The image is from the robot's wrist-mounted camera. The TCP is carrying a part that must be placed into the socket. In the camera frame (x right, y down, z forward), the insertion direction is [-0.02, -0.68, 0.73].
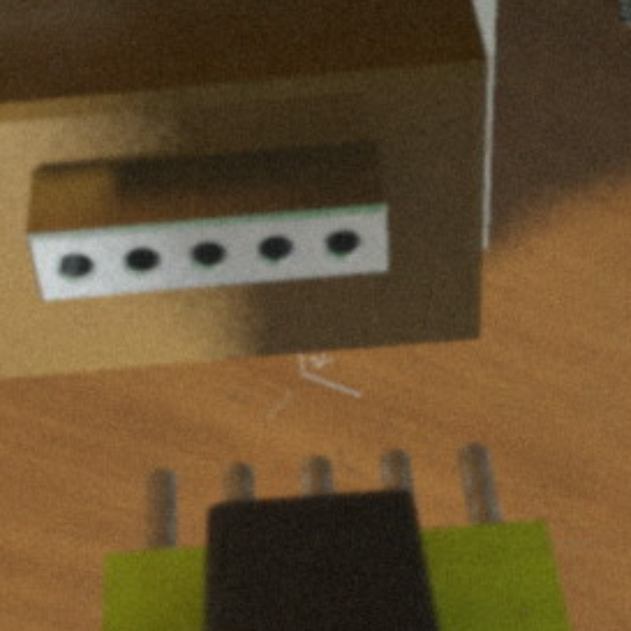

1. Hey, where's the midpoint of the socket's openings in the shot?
(208, 256)

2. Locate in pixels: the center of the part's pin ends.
(316, 465)

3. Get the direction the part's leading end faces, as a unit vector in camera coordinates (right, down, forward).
[-0.02, -0.67, 0.74]

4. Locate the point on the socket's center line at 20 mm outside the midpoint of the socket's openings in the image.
(214, 456)

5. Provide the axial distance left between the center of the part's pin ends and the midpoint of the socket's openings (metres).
0.0219

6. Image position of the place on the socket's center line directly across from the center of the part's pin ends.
(214, 478)

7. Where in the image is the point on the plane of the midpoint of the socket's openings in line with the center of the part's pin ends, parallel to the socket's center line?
(296, 244)

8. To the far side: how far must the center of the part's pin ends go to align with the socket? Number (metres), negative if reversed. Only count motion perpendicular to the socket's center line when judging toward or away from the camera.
0.0007

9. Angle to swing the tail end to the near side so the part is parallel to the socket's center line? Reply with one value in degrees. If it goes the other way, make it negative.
-1

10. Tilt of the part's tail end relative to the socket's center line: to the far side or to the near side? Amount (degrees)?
1° to the near side

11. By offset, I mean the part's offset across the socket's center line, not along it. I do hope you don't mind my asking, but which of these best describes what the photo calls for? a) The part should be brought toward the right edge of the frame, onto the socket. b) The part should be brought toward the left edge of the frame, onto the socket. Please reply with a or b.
b
